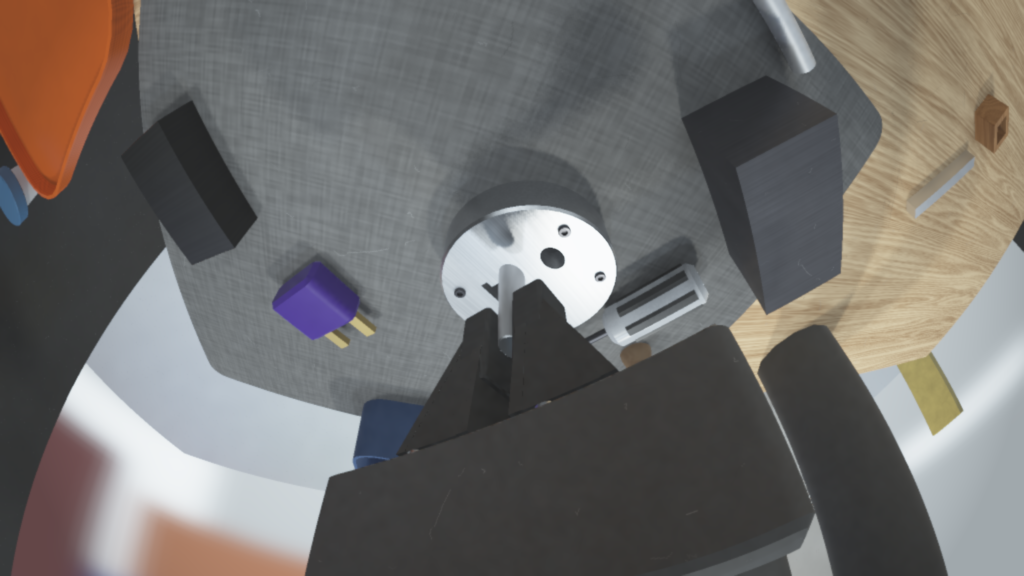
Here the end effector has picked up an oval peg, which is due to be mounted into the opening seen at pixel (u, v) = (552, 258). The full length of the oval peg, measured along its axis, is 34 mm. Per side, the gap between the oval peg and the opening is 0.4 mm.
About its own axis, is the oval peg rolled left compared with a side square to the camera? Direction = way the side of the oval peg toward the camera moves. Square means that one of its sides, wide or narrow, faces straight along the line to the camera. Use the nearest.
Yes
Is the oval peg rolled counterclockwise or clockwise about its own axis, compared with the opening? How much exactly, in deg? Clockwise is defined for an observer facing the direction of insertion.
Clockwise, 1°
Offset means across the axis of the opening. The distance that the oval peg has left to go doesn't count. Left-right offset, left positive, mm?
15.4 mm
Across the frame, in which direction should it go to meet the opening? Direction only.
right
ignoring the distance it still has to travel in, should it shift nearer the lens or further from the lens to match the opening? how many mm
further from the lens, 3.6 mm
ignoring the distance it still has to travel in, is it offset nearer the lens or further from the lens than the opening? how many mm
nearer the lens, 3.6 mm
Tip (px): (512, 275)
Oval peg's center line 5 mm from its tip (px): (512, 284)
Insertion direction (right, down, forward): [-0.03, -0.67, 0.74]
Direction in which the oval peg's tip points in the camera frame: [-0.02, -0.61, 0.79]
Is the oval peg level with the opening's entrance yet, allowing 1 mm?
No
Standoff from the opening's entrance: 11.2 mm
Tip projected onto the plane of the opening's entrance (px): (511, 255)
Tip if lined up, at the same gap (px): (556, 278)
